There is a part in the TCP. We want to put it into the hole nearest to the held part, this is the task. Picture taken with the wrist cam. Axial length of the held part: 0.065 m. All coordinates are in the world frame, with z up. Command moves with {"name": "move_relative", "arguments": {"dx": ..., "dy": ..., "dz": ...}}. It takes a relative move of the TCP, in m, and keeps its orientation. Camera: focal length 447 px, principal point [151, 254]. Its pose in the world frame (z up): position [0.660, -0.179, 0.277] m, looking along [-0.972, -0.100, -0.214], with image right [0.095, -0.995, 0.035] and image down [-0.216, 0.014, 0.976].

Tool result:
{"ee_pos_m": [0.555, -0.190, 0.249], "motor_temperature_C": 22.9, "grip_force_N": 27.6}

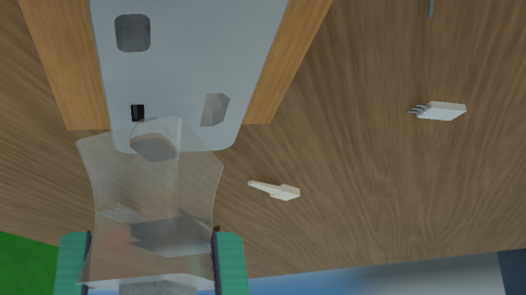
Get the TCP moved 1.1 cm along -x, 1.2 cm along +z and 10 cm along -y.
{"name": "move_relative", "arguments": {"dx": -0.011, "dy": -0.100, "dz": 0.012}}
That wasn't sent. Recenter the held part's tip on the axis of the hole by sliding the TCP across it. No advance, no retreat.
{"name": "move_relative", "arguments": {"dx": -0.002, "dy": 0.005, "dz": 0.000}}
